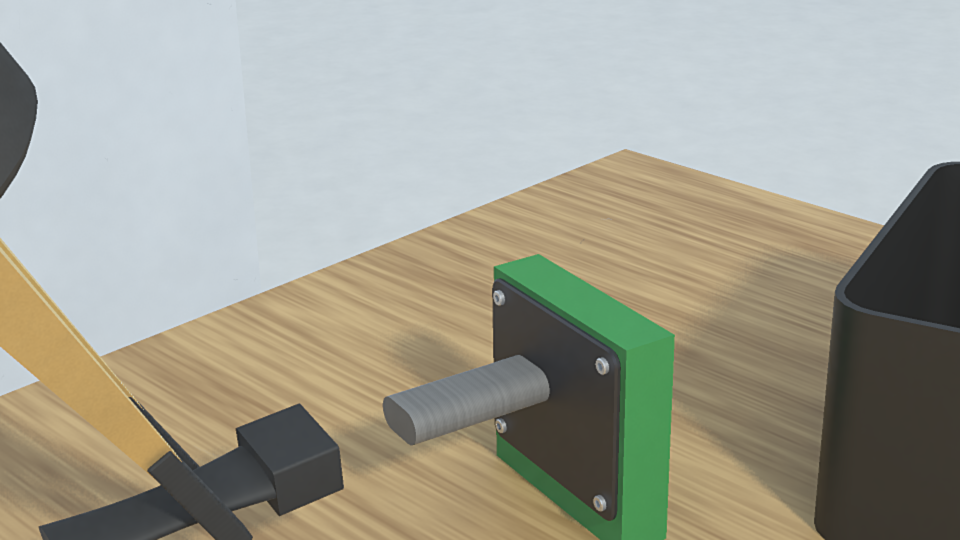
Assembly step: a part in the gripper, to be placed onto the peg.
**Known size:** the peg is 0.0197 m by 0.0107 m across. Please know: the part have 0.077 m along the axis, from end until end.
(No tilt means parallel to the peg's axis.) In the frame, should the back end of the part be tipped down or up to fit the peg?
up

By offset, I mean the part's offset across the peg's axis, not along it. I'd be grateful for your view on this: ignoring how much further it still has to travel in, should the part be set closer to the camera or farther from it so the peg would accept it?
farther

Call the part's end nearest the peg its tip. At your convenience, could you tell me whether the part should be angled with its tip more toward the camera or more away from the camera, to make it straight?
Away
